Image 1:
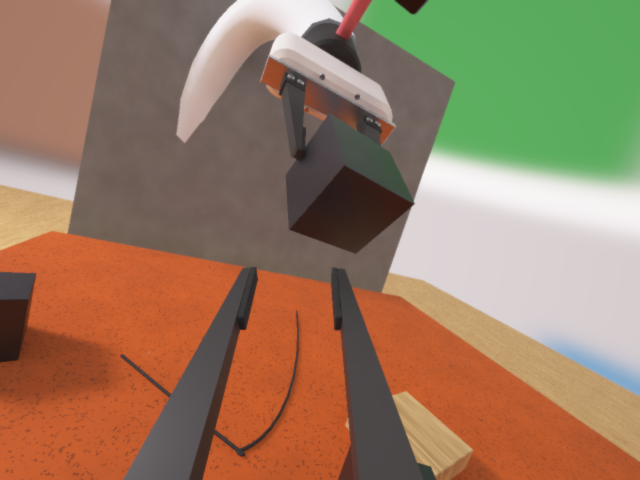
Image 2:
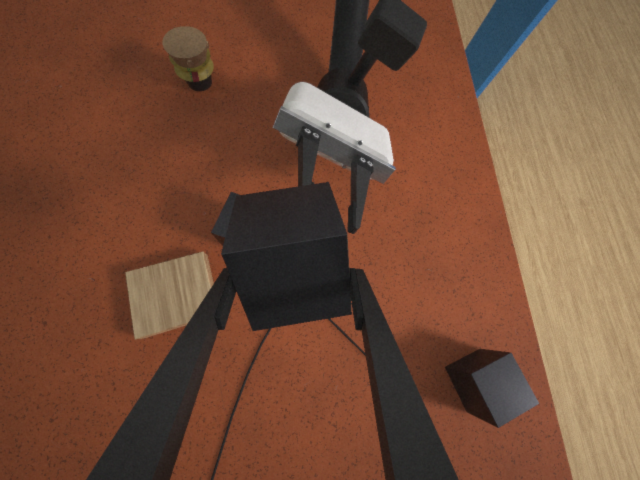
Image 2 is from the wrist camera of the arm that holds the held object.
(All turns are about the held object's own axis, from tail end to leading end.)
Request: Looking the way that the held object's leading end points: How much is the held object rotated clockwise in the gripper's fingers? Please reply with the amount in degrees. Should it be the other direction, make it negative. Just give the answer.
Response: -8
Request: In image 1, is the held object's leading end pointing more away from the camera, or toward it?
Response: Toward
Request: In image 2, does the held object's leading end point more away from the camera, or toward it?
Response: Away
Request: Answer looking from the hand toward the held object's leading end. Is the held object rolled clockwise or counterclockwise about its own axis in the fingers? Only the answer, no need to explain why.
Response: Counterclockwise
